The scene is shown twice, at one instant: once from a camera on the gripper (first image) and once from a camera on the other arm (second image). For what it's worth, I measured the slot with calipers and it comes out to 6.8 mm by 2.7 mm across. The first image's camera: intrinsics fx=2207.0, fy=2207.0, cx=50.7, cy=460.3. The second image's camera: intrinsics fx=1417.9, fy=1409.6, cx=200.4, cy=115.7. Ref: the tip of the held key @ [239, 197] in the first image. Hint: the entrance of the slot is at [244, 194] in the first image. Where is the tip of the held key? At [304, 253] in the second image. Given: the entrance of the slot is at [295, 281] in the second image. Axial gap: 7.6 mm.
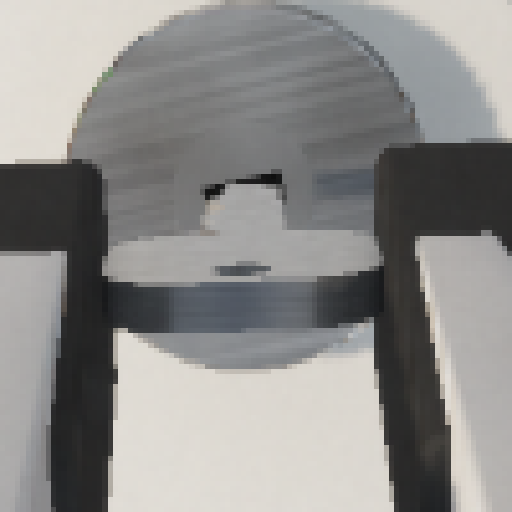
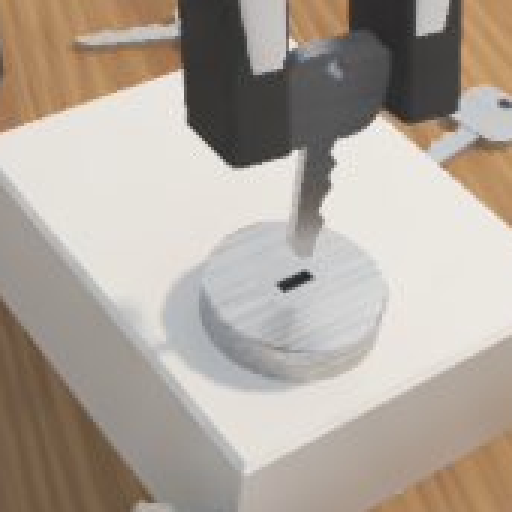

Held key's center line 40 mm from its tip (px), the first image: [242, 291]
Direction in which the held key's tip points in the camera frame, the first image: [0.08, -0.27, 0.96]
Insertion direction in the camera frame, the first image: [0.10, -0.28, 0.95]
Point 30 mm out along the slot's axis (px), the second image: [317, 149]
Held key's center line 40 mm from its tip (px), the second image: [332, 68]
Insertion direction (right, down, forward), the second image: [-0.08, 0.77, 0.63]
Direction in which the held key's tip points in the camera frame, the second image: [-0.06, 0.76, 0.65]
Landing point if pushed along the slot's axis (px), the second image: [298, 285]
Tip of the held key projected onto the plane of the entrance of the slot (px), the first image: [241, 182]
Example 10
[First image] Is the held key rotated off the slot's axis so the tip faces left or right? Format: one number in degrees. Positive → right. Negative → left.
-1.6
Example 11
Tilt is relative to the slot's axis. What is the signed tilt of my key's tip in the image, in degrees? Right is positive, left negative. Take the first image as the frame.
-1.6°
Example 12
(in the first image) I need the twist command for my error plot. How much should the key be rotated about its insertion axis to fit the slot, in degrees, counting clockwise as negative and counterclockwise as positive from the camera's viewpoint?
10.5°
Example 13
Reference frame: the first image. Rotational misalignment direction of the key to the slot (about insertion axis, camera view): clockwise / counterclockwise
clockwise
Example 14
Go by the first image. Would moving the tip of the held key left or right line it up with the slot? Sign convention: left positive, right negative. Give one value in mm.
-0.3
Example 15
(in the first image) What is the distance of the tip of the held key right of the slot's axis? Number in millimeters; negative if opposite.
-0.3
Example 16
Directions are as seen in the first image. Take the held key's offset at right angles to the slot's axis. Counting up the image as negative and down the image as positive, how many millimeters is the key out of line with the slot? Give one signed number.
-1.0 mm
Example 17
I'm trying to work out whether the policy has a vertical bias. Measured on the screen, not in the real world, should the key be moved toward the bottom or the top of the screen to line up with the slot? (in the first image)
Bottom
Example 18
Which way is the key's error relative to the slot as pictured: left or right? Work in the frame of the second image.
Right
